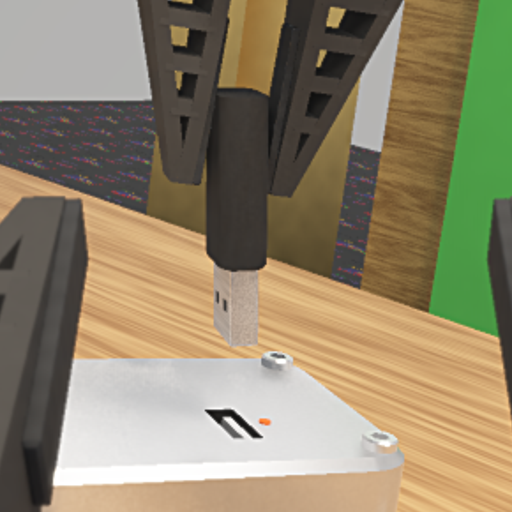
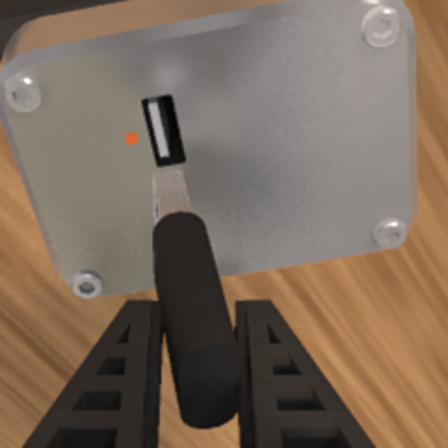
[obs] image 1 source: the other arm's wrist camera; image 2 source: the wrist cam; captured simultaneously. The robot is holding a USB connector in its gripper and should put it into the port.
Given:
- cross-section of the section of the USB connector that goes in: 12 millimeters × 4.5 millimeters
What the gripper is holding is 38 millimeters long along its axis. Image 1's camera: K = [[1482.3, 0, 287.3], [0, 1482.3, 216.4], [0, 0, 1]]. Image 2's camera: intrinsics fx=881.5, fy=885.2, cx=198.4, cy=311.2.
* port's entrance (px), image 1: (233, 423)
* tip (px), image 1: (235, 336)
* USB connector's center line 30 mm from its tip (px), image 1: (236, 145)
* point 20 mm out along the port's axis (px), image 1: (250, 299)
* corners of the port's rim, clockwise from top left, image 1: (203, 409), (232, 408), (264, 438), (234, 439)
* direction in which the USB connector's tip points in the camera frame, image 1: [-0.01, 0.98, 0.19]
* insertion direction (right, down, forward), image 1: [-0.14, 0.97, 0.20]
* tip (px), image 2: (167, 202)
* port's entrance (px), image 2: (164, 132)
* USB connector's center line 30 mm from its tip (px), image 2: (199, 342)
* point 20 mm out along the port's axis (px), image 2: (166, 202)
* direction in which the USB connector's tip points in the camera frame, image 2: [-0.16, -0.68, 0.72]
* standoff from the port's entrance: 13 mm
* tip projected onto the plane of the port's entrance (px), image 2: (166, 159)
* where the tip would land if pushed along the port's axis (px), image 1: (224, 412)
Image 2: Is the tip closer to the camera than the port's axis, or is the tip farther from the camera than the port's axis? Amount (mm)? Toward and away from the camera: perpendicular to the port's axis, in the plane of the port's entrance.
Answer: farther, 5 mm
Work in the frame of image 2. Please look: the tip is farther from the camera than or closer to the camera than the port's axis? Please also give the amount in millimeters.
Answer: farther, 5 mm
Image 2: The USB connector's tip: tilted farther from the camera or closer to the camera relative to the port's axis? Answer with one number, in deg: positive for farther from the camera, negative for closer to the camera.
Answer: -3
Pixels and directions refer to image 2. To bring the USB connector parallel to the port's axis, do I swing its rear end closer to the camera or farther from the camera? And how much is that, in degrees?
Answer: closer, 3 degrees
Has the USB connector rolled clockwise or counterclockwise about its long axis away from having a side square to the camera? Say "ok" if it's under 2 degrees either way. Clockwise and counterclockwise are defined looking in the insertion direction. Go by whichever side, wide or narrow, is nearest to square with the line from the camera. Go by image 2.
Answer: clockwise
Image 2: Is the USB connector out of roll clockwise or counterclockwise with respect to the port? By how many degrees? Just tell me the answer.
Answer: clockwise, 10 degrees
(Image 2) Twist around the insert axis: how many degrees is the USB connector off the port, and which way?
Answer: 10°, clockwise
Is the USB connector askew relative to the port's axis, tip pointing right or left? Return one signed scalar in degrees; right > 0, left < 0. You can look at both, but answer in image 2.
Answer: -7
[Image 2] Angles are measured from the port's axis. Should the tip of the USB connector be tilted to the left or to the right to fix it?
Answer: The tip should be tilted to the right.
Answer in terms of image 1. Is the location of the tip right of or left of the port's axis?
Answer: left
